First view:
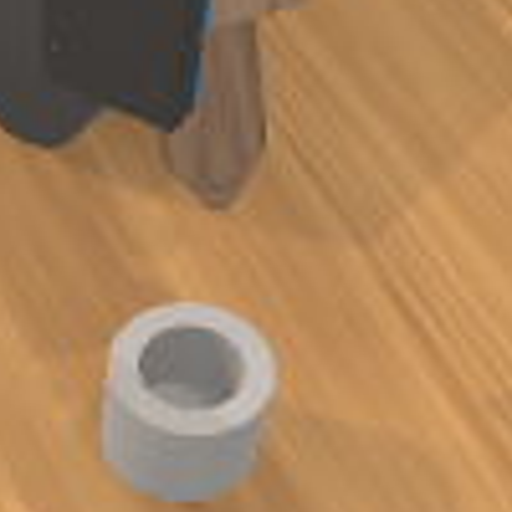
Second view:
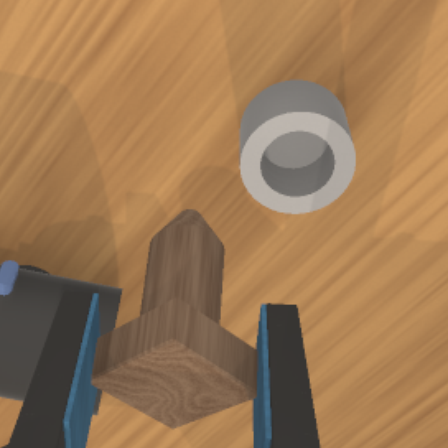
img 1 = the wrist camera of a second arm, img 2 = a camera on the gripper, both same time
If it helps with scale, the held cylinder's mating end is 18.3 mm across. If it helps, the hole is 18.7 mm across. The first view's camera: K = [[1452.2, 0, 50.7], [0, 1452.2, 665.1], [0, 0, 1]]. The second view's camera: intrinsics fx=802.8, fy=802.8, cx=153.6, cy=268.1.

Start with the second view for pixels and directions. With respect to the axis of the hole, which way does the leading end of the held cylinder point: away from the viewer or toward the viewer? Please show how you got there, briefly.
If it were straight, the held cylinder would be seen about 32° from end-on
It's seen about 48° from end-on
Its back end leans 48 - 32 = 16° away from the viewer, so its leading end points toward the viewer
So: Toward

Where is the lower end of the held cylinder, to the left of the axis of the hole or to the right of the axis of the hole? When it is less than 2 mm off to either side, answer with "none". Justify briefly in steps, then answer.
Leading end at (190, 216), hole at (297, 164)
Gap along the axis ≈ 11.6 mm
Pushed straight in, it lands at (192, 193)
Its miss has a component of 105.2 px to the left
Scale that way ≈ 3.9 px/mm
Offset = 105.2 / 3.9 = 27.0 mm
So: Left

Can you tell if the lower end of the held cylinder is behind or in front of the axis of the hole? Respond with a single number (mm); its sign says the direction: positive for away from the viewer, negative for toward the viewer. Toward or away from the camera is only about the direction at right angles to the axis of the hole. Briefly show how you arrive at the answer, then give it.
The second view: leading end at (190, 216), hole at (297, 164)
The first view: leading end at (220, 200), hole at (191, 367)
Let g be the gap along the axis, d the offset away from the second view's camera, and s the offset to the right in the second view
s ≈ -27.0 mm
In the second view it looks 8.9 mm out along the axis: 0.47 g + 0.87 d + 0.12 s = 8.9
In the first view it looks 29.0 mm out along the axis: 0.64 g + 0.2 d - 0.74 s = 29.0
Solving: g = 11.7 mm, d = 7.6 mm
So: 7.6
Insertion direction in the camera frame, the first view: [-0.04, 0.46, 0.89]
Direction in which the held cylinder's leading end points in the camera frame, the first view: [0.20, 0.59, 0.78]
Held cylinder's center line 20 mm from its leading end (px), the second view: (183, 279)
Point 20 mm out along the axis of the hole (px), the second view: (302, 205)
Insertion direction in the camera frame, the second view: [0.09, -0.57, 0.81]
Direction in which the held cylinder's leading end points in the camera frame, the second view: [0.10, -0.78, 0.61]
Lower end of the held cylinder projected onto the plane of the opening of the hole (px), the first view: (211, 247)

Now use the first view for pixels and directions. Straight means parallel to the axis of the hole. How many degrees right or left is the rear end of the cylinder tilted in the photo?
15° left.

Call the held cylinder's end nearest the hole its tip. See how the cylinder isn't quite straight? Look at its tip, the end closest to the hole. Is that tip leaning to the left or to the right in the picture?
Right
